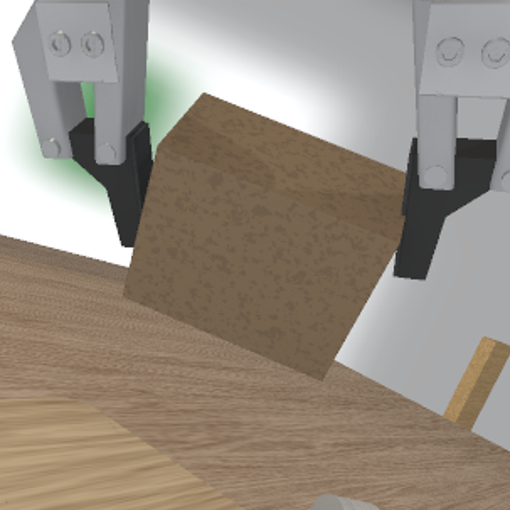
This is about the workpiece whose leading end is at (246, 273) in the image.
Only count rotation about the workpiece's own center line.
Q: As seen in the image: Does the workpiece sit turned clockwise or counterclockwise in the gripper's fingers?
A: clockwise
